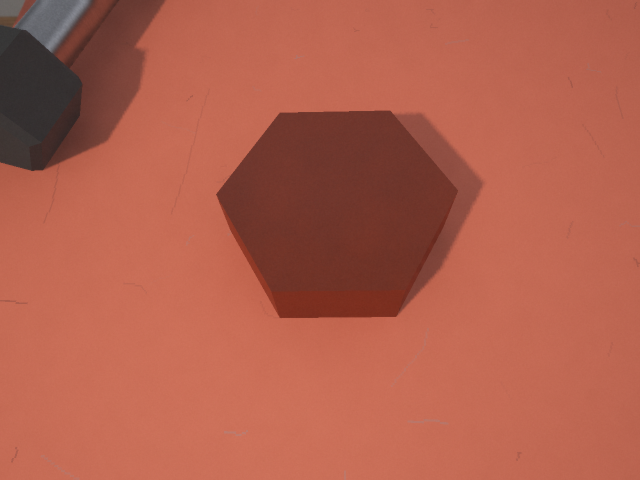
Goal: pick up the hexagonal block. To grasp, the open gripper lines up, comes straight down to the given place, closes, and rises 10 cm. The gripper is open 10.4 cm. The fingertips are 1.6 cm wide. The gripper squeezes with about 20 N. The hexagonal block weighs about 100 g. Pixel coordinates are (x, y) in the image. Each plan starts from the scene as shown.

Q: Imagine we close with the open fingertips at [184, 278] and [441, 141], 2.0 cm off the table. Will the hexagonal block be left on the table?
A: No.

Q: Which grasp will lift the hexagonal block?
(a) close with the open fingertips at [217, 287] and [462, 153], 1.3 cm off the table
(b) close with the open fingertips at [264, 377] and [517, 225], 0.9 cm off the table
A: (a)

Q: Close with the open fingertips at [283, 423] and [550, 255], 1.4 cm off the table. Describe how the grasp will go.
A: The fingers miss it, and close on air.

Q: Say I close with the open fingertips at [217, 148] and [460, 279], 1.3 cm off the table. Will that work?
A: Yes.

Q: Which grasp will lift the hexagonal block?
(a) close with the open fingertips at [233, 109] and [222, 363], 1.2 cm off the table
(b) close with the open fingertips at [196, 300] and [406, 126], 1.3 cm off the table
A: (b)

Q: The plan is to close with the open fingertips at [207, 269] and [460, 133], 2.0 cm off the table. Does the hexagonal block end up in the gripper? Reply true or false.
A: true

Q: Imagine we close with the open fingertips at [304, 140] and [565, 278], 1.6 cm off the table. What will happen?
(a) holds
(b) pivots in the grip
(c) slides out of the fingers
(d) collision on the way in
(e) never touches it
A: d

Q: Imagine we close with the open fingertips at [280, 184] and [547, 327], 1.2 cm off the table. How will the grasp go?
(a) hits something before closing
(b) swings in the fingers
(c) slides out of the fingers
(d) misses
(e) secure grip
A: a

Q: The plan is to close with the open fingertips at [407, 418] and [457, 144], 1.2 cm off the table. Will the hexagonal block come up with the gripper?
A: No

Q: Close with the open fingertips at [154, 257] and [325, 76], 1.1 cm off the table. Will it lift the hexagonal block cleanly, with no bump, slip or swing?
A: No.
